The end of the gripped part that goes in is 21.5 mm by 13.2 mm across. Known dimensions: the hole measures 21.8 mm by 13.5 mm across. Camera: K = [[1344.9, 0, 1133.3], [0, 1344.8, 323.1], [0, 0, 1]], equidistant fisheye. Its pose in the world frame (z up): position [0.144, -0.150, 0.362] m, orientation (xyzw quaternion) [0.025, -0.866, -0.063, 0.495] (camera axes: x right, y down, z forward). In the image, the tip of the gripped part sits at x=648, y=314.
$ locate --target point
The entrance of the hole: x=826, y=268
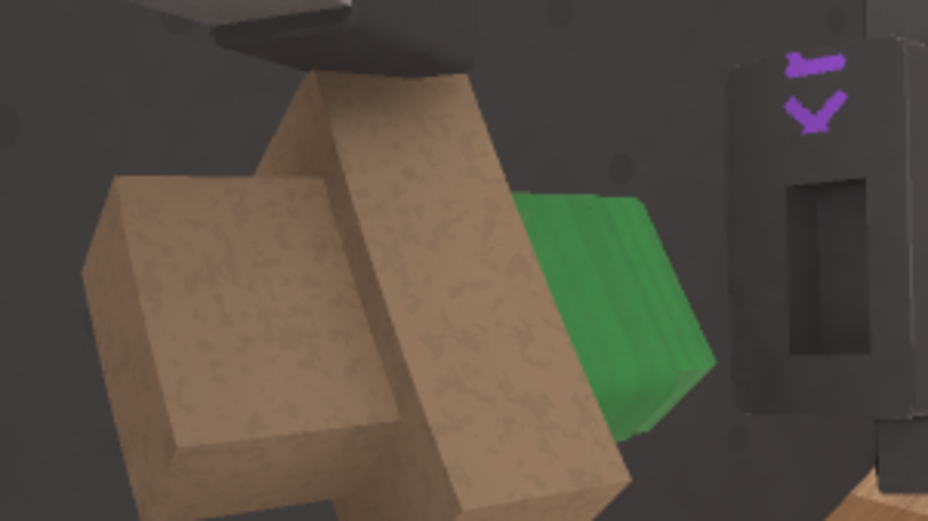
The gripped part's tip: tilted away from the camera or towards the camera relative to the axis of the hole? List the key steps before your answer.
If it were straight, the gripped part would be seen about 48° from end-on
It's seen about 50° from end-on
Its tail end leans 50 - 48 = 2° away from the camera, so its tip points towards the camera
Answer: towards
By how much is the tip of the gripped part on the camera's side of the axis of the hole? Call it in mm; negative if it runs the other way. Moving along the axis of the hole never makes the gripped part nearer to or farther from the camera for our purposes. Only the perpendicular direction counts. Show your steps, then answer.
Tip at x=648, y=314, hole at x=826, y=268
Gap along the axis ≈ 30.2 mm
Pushed straight in, it lands at x=826, y=309
Its miss has a component of 0.2 px away from the camera
Scale that way ≈ 6.0 px/mm
Offset = 0.2 / 6.0 = 0.0 mm
Answer: 0.0
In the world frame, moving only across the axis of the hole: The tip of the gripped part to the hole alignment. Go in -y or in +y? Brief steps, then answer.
Move down in the image ≈ -5.1 mm, along [-0.01, 0.99, 0.12]
Move away from the camera ≈ 0.0 mm, along [0.05, 0.12, -0.99]
y: -5.1 × 0.99 + 0.0 × 0.12 = -5.0 mm
Answer: -y
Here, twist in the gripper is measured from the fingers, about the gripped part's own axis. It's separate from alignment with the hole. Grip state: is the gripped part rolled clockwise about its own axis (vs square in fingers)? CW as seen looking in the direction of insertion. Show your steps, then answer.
Across its tip, its midline runs from x=614, y=237 to x=685, y=394
Square in the fingers, that would run from x=644, y=219 to x=654, y=408
So it's rolled about 32° counterclockwise
Answer: no
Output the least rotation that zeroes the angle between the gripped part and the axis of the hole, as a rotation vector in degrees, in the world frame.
[0, -2, -2]
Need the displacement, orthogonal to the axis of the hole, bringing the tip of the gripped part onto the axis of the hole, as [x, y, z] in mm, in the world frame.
[0.0, -5.1, -0.6]
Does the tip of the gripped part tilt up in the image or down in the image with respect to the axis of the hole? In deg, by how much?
2° up
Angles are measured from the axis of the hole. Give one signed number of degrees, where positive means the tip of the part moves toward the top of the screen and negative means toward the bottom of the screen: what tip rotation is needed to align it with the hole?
-2
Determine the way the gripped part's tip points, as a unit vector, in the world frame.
[-1.00, -0.03, -0.02]
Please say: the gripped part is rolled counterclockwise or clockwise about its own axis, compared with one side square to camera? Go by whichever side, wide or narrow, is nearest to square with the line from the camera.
counterclockwise
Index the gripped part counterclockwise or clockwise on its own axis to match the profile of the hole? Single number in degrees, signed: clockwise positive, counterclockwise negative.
32
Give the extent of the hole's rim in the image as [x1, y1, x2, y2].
[785, 177, 871, 355]
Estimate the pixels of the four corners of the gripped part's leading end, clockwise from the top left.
x=643, y=203, x=716, y=363, x=655, y=424, x=587, y=269
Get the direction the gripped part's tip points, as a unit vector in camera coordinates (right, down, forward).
[0.49, -0.06, 0.87]
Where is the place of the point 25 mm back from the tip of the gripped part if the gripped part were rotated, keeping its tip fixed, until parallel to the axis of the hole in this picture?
x=460, y=319
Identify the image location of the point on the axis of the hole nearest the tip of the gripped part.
x=648, y=266
